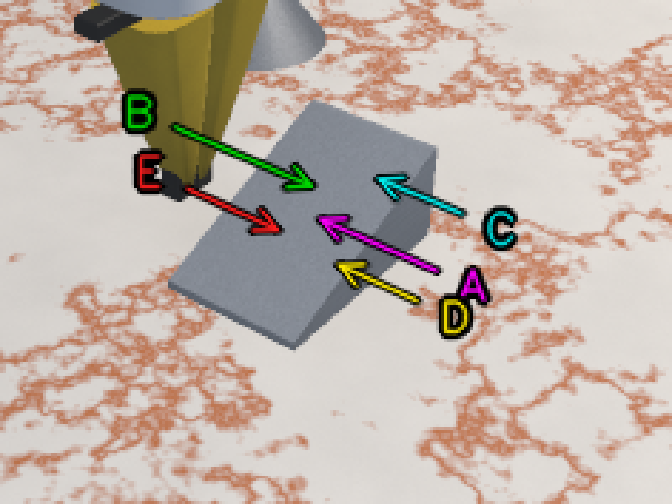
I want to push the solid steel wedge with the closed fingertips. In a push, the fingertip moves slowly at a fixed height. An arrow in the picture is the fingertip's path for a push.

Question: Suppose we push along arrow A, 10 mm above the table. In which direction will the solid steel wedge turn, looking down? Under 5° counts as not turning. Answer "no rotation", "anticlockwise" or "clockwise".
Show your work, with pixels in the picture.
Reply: The push goes from (437, 270) to (321, 219).
In the picture, it goes mostly left.
The center of mass is at (322, 215).
The push's line passes through the center of mass.
Pushing left, through the center of mass, slides it with almost no turn.
Answer: no rotation
